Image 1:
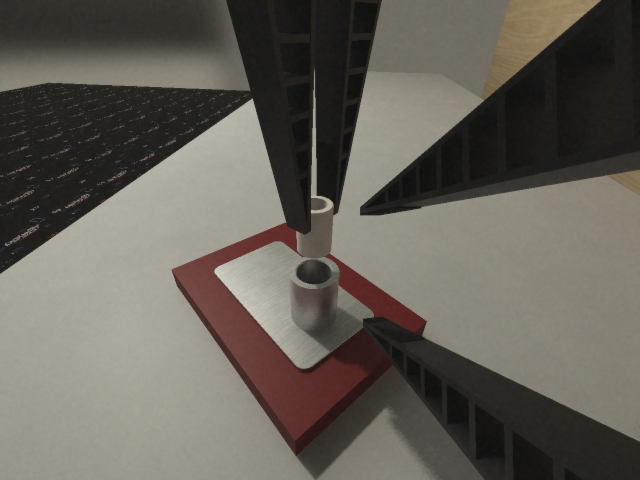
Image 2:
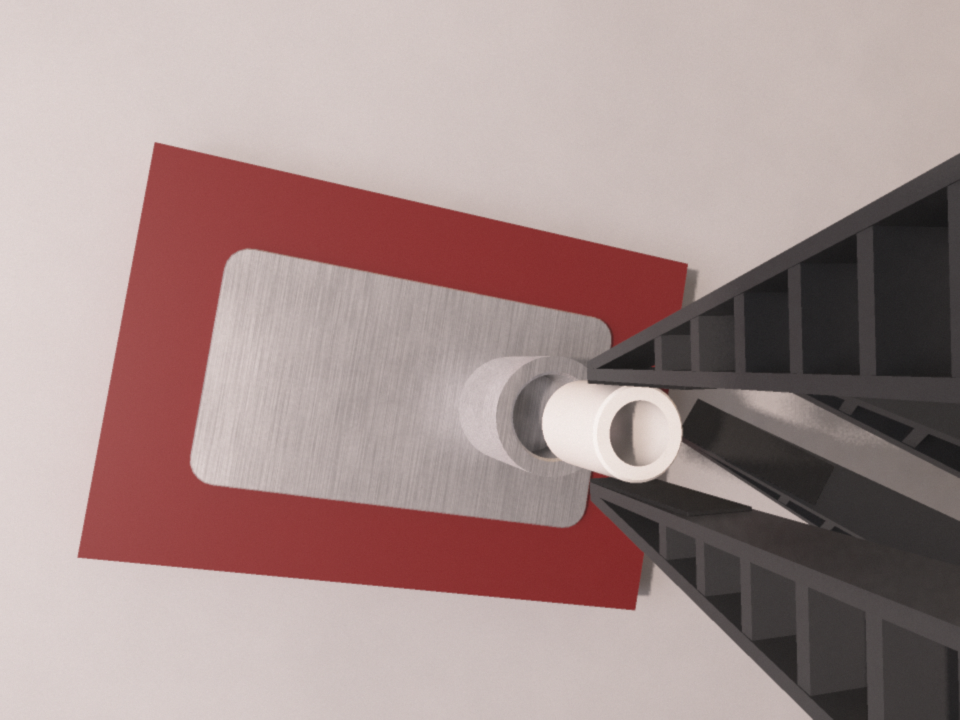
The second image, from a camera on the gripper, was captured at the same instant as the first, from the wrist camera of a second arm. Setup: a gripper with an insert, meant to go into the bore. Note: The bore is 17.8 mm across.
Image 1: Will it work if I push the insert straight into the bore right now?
Yes. It's lined up and straight, so guide it straight in.

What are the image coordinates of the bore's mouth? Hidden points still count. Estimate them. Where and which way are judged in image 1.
[314, 271]

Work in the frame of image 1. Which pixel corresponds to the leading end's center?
[314, 247]

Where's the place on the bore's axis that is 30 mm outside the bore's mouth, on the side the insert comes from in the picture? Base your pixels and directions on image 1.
[314, 220]

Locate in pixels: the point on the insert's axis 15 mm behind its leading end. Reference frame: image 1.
[314, 220]

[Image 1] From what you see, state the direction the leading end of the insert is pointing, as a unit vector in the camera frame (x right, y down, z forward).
[-0.02, 0.81, 0.58]

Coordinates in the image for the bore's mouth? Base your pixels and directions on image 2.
[553, 416]

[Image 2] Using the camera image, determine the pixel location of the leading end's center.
[582, 422]

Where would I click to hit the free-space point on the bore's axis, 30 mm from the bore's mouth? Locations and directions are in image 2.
[616, 427]

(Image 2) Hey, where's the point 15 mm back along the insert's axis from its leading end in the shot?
[616, 429]

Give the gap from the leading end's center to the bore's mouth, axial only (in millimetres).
14.9

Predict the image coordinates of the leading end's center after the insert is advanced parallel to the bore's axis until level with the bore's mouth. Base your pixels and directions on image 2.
[554, 417]

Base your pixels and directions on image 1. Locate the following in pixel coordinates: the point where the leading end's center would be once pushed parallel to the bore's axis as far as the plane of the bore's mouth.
[314, 271]

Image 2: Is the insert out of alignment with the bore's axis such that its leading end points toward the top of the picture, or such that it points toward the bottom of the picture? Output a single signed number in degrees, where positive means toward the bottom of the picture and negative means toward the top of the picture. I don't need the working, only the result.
0

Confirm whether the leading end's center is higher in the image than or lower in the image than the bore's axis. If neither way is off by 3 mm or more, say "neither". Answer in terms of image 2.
neither

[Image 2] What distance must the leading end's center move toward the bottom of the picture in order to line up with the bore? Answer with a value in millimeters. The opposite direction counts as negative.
-0.2
